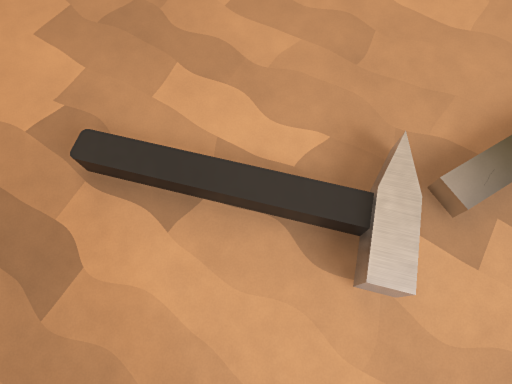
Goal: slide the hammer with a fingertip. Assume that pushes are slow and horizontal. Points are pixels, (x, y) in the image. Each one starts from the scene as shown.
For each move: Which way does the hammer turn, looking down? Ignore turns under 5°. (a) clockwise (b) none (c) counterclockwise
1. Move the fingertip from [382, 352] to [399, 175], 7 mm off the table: c
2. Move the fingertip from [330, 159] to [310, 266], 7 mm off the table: c
